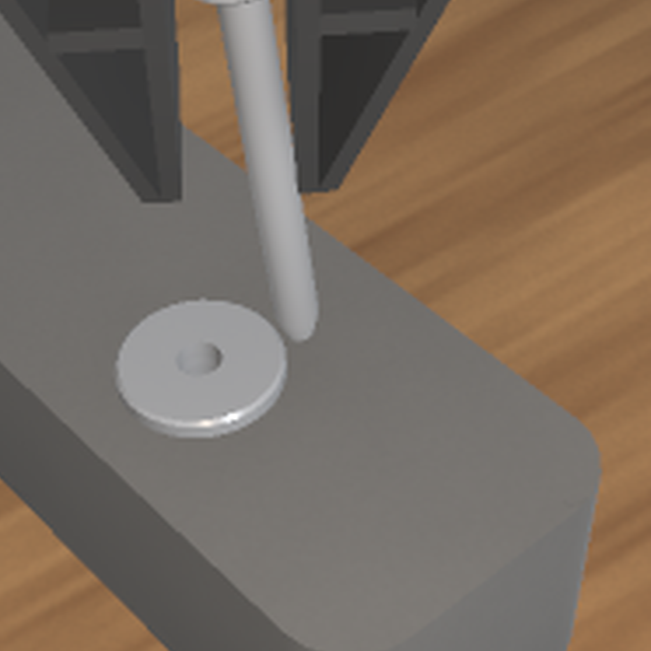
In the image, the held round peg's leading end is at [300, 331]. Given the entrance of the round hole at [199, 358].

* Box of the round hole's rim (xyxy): [176, 342, 222, 375]
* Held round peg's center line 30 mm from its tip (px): [251, 49]
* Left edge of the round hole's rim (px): [176, 361]
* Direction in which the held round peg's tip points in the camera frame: [0.18, 0.60, 0.78]
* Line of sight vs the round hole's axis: 43°
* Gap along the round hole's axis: 1.4 mm
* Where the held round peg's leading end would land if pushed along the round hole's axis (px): [300, 341]

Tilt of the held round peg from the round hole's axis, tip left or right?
Right

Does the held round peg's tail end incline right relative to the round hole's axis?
No

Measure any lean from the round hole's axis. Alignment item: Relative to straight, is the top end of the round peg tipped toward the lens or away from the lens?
The top end is tipped 3° away from the lens.

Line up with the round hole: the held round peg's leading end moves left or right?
Left

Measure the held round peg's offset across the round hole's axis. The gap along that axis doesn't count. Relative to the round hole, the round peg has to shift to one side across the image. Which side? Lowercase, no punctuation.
left
